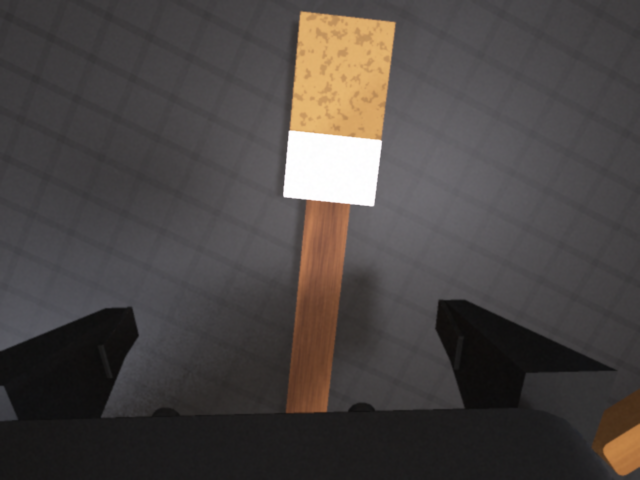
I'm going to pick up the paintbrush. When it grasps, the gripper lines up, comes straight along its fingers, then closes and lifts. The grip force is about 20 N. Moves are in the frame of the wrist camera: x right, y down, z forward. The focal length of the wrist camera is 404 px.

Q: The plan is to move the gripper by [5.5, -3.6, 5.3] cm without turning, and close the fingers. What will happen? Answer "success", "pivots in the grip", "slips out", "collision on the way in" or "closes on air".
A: collision on the way in
